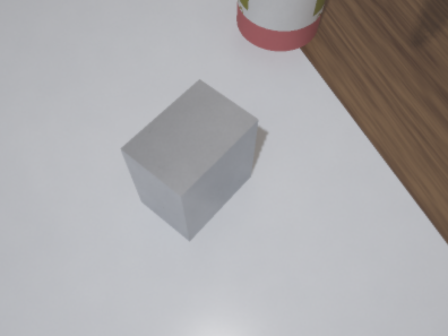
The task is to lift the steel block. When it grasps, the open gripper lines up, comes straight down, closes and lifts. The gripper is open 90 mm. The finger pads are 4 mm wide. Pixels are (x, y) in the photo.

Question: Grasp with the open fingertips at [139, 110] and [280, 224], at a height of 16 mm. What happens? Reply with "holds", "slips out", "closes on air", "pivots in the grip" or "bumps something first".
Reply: holds
